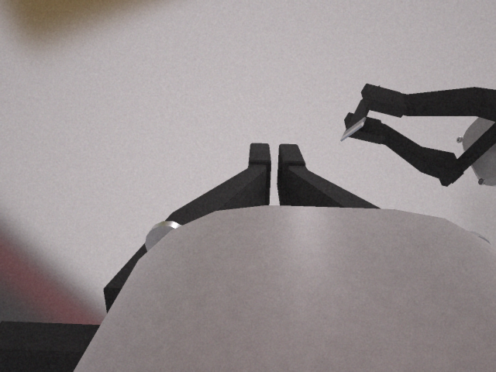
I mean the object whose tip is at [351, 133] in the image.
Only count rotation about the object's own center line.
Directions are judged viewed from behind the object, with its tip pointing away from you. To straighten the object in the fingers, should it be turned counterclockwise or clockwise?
clockwise
